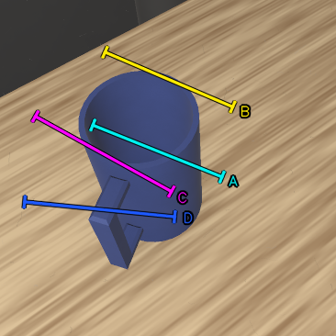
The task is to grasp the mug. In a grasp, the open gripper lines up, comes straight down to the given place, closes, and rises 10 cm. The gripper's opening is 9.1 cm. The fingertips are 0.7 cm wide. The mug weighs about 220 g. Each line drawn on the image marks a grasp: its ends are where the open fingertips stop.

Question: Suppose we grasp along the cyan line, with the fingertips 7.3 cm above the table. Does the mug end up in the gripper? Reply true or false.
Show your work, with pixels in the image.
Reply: Open fingertips: [92, 125] and [221, 176]
Way in: clear.
The fingers overlap it by 3.1 cm from their tips.
Width at the pads: 6.9 cm
Once gripped, the pads press on it head-on.
Weight: about 220 g
Center of mass: [145, 175], 0.6 cm horizontally from the middle of where it's gripped
The pads can hold that.
Answer: true
